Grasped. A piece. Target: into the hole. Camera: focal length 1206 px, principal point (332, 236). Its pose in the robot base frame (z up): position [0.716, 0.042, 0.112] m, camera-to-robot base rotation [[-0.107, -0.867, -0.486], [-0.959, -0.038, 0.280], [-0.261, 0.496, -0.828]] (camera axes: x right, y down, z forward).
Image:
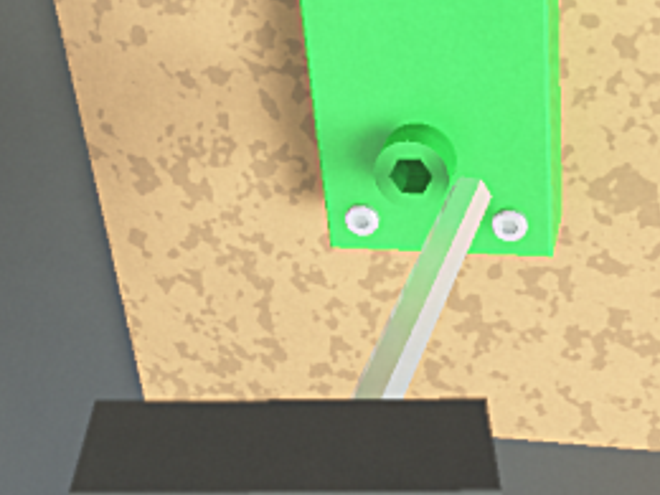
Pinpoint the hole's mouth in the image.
(410, 176)

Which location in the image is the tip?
(471, 191)

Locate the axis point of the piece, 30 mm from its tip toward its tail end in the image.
(398, 350)

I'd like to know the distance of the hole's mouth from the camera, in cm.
15.6 cm

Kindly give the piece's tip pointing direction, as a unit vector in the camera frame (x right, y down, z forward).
[0.34, -0.59, 0.73]

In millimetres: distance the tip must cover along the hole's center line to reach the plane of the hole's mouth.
4 mm

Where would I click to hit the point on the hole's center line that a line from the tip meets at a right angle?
(403, 191)

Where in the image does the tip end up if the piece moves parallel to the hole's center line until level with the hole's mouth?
(476, 175)

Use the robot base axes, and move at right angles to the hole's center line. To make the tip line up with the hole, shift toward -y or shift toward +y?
+y

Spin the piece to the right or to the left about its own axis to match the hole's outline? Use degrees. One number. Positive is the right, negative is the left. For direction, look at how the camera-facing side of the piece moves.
-5.3

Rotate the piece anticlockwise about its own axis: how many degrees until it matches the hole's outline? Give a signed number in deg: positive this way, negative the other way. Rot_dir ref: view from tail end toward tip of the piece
+5.3

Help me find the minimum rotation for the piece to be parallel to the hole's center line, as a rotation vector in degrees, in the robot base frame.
[6, 7, 0]

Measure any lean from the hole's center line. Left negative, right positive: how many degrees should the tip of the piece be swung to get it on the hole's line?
-2.7°

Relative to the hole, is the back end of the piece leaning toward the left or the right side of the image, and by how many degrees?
Toward the left side, 2.7 degrees

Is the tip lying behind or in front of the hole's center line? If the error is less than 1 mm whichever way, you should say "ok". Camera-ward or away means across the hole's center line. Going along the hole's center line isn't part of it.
In front

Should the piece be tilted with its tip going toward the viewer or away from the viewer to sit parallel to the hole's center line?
Away

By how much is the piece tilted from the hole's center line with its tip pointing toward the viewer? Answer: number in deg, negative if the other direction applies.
+8.3

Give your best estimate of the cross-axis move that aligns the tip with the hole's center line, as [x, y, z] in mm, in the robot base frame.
[-0.3, 8.6, 0.0]

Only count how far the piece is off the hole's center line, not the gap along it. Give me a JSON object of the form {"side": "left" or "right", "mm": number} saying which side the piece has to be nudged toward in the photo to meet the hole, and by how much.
{"side": "left", "mm": 8}
